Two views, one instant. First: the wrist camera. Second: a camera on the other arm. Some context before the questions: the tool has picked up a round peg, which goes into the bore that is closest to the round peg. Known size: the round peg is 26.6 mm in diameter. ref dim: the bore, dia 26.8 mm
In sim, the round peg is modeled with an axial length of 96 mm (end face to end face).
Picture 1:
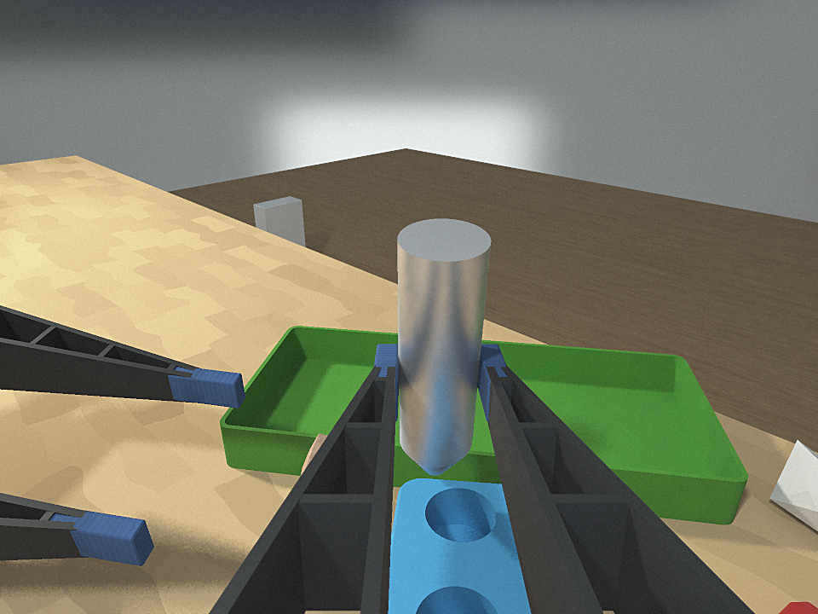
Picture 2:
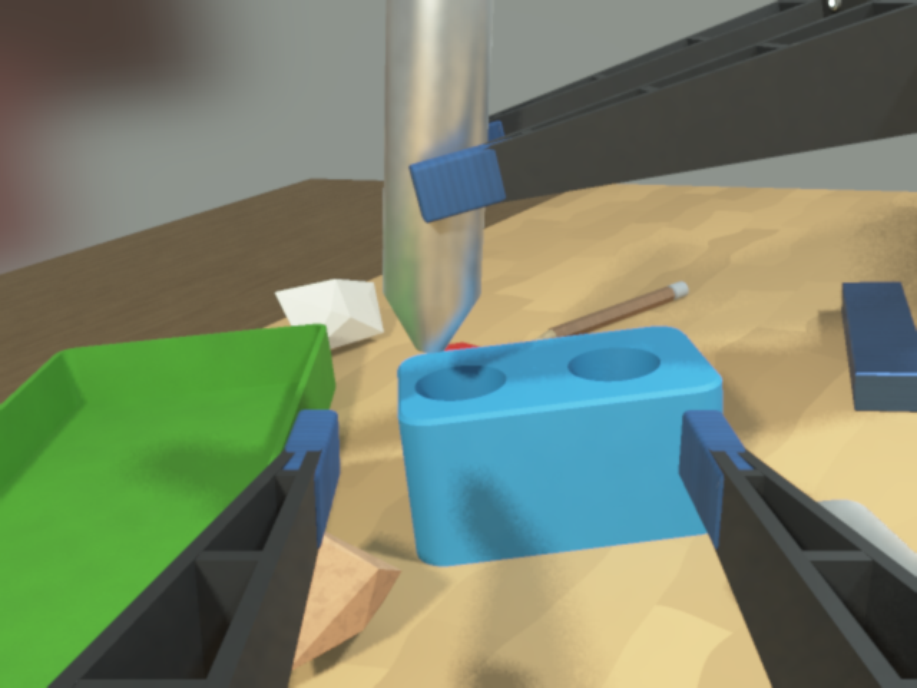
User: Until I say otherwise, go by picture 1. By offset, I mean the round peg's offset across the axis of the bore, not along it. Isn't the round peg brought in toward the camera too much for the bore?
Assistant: No
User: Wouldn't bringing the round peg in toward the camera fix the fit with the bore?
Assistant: Yes
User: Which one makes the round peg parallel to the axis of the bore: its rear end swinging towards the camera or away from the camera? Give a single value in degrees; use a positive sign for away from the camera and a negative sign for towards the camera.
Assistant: +8
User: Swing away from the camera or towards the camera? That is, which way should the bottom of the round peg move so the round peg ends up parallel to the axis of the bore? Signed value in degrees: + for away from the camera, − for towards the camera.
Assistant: -8
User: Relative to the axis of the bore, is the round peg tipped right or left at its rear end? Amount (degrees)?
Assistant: 1 degree right
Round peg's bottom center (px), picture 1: (434, 466)
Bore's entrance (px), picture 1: (460, 513)
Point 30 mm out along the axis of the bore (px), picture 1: (464, 450)
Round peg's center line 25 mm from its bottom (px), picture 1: (436, 419)
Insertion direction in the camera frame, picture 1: [0.00, 0.90, 0.43]
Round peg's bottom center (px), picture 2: (430, 348)
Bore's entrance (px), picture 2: (460, 382)
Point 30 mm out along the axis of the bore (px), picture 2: (449, 283)
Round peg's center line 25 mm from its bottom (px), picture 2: (432, 259)
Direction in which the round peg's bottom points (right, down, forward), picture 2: [-0.03, 0.95, 0.32]
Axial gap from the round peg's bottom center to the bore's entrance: 0.0153 m
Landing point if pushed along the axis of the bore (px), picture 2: (436, 399)
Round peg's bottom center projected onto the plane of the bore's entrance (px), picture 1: (433, 497)
